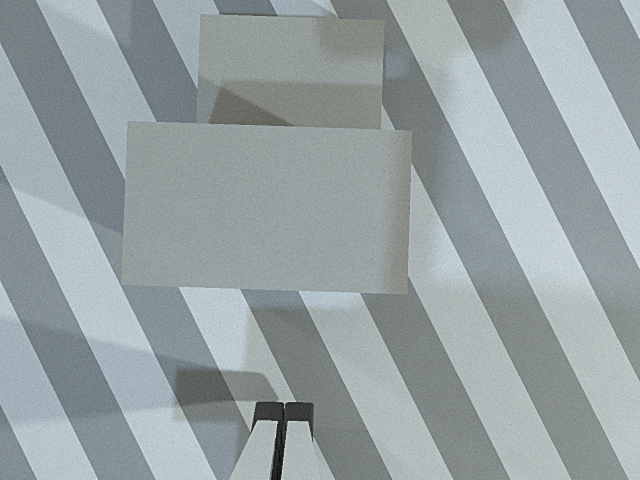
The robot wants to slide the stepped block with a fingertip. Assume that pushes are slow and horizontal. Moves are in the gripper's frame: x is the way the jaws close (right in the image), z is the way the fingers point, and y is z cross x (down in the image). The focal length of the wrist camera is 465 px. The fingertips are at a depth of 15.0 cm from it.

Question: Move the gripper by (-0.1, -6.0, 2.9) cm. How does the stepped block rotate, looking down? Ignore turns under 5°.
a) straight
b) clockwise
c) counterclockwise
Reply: a

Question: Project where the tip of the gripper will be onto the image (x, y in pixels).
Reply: (286, 202)

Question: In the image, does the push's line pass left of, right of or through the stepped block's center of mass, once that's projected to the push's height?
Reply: Through it

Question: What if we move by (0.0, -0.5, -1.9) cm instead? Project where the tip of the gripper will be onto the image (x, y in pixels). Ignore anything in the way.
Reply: (279, 449)

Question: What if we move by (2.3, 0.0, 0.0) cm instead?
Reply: (355, 411)
